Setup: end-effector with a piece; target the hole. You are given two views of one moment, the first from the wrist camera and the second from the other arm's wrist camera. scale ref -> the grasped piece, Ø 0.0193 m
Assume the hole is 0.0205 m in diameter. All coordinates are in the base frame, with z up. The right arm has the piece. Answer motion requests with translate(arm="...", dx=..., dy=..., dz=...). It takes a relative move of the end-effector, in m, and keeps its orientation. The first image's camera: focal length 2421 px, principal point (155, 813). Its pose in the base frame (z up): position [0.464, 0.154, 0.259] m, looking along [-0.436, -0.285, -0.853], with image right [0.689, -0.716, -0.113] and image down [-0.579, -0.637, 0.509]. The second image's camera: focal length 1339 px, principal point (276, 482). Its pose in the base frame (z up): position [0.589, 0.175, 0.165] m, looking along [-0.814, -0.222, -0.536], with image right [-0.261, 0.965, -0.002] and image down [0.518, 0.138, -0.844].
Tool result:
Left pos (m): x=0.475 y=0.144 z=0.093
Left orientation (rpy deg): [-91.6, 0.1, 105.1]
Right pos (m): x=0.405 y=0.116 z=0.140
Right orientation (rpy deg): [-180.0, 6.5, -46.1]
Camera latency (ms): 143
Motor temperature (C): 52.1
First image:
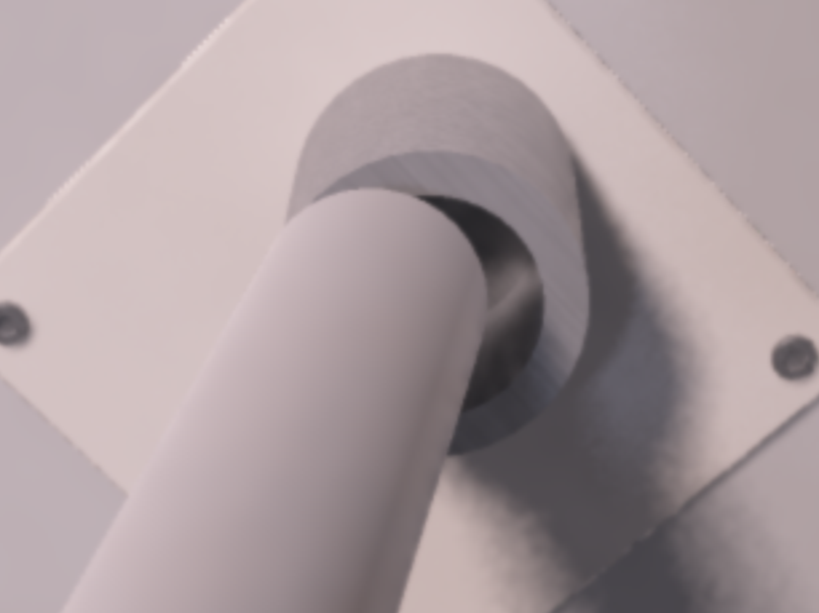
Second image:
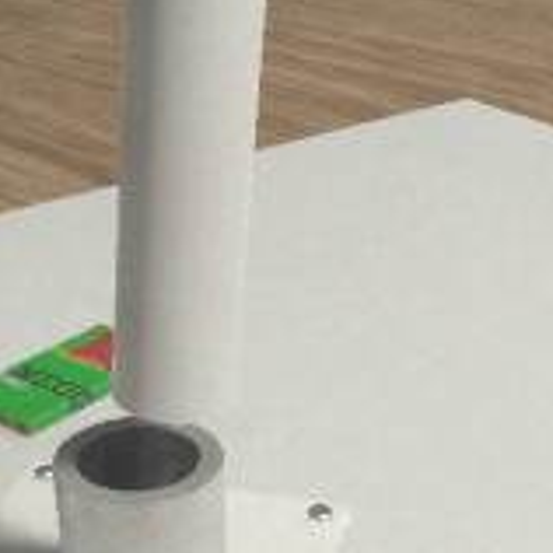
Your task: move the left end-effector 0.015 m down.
translate(arm="left", dx=0.000, dy=0.000, dz=-0.015)
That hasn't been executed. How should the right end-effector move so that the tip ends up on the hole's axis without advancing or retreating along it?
translate(arm="right", dx=0.000, dy=-0.007, dz=0.000)
